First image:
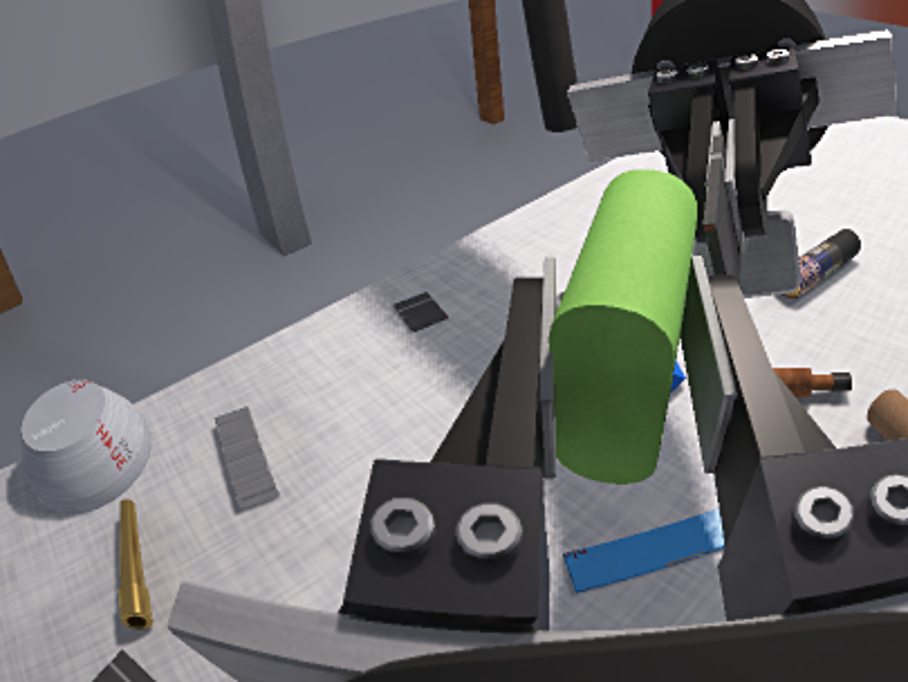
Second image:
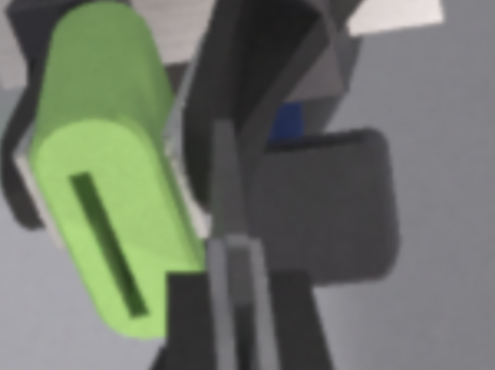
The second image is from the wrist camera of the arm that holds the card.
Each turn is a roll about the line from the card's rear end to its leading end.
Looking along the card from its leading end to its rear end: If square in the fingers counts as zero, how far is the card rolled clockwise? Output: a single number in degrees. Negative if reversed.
0
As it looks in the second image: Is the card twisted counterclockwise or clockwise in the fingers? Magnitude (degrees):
0°
